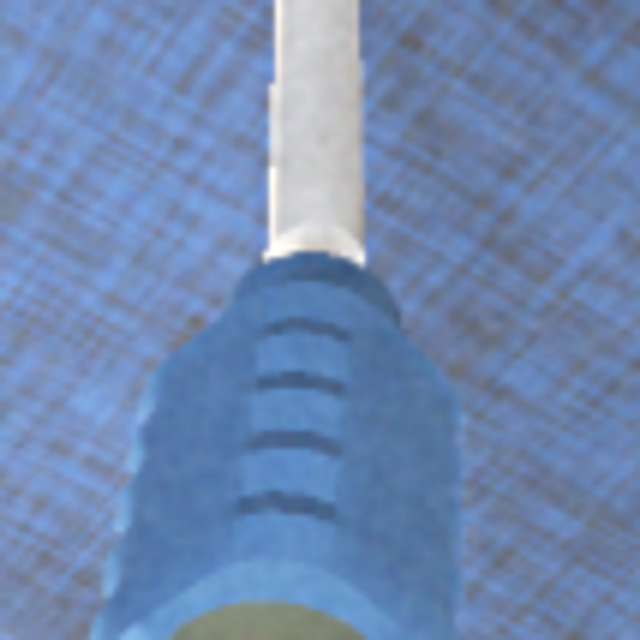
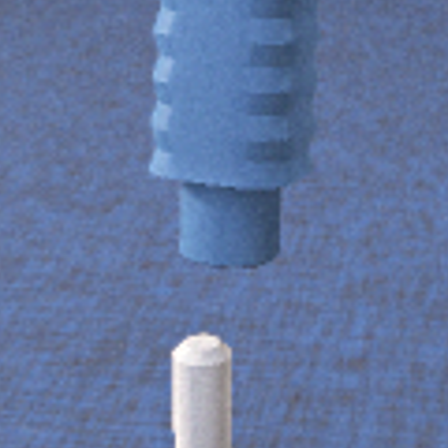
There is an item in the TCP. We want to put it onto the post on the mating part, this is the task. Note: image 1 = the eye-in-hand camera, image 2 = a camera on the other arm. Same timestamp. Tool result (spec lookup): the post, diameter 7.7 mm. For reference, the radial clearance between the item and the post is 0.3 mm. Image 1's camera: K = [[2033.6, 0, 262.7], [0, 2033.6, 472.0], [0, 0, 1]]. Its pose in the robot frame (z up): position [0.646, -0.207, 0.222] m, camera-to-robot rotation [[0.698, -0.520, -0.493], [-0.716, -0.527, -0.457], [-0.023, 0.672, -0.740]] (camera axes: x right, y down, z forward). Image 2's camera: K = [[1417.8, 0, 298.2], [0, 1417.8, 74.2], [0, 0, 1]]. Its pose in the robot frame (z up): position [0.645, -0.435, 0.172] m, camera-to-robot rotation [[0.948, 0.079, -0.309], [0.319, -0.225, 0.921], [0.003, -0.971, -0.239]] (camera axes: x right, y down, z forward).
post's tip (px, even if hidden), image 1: (316,275)
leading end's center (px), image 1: (312,325)
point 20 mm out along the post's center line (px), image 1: (315,445)
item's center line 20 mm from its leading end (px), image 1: (293,496)
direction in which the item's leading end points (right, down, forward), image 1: [0.08, -0.61, 0.79]
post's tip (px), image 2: (202,342)
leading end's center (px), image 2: (229,253)
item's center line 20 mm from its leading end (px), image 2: (235,103)
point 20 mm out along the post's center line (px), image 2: (200,197)
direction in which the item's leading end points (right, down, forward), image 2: [-0.05, 0.99, 0.15]
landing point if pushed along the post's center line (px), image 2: (230,335)
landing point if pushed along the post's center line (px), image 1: (313,232)
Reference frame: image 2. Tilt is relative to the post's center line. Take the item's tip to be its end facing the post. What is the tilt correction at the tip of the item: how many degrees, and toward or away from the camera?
5° away from the camera
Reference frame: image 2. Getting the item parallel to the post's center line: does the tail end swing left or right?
left
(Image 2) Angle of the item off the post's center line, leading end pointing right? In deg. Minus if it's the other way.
-3
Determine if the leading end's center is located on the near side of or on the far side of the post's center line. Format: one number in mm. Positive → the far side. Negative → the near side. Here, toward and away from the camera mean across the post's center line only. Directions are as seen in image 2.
1.8
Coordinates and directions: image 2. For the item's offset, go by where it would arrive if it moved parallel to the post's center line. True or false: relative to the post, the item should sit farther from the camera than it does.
False
